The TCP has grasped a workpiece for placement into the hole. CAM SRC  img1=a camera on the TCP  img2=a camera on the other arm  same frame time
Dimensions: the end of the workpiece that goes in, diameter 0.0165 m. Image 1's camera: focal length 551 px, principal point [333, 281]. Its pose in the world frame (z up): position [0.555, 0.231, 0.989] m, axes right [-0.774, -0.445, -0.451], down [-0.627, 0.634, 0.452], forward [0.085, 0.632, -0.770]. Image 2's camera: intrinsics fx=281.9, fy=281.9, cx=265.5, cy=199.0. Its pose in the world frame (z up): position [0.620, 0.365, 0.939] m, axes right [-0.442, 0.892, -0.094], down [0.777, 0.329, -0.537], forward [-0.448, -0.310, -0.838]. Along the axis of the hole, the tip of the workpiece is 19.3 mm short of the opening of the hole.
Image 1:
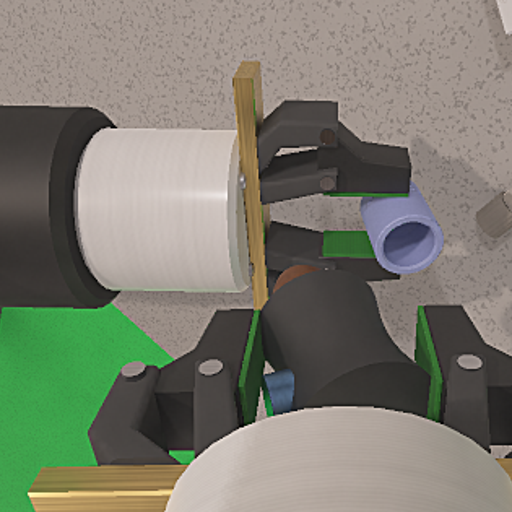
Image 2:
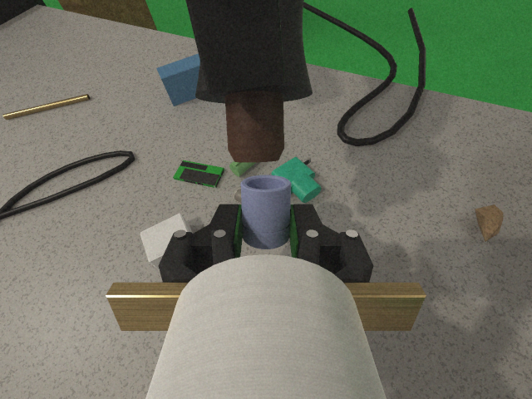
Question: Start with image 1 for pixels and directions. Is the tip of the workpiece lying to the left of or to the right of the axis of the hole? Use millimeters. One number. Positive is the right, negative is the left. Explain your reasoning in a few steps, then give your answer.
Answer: Tip at [298, 284], hole at [409, 246]
Gap along the axis ≈ 19.3 mm
Pushed straight in, it lands at [292, 246]
Its miss has a component of 112.0 px to the left
Scale that way ≈ 3.21 px/mm
Offset = 112.0 / 3.21 = 34.9 mm
=> -34.9
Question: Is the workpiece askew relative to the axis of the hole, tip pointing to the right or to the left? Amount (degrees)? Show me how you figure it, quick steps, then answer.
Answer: Tip at [298, 284]
30 mm back along its center line: [333, 354]
If it were straight, that would be at [309, 360]
The difference has a component of 23.9 px to the right
At about 4.22 px/mm, that's 23.9 / 4.22 = 5.7 mm
Its back end leans asin(5.7 / 30) = 11° that way, so its tip points to the left
=> Left, 11°
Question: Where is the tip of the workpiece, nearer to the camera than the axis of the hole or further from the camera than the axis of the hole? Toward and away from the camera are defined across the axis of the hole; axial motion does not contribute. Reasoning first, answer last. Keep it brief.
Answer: Image 1: tip at [298, 284], hole at [409, 246]
Image 2: tip at [256, 160], hole at [266, 182]
Let g be the gap along the axis, d the offset away from image 1's camera, and s the offset to the right in image 1
s ≈ -34.9 mm
In image 1 it looks -3.2 mm out along the axis: 0.6 g + 0.79 d + 0.13 s = -3.2
In image 2 it looks 6.3 mm out along the axis: 0.95 g + 0.09 d + 0.31 s = 6.3
Solving: g = 19.2 mm, d = -12.9 mm
=> Nearer
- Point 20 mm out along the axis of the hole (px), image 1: [427, 283]
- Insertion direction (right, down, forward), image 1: [-0.14, -0.59, 0.79]
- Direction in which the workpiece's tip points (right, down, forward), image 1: [-0.32, -0.54, 0.77]
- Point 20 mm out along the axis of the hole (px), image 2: [266, 136]
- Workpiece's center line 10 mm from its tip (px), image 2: [255, 125]
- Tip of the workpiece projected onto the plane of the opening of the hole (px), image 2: [257, 219]
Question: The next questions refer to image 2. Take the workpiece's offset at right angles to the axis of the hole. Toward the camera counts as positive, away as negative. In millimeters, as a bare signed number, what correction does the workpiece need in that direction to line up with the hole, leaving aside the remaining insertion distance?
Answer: -37.1
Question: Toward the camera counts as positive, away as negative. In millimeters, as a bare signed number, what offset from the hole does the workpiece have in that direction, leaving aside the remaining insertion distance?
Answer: 37.1
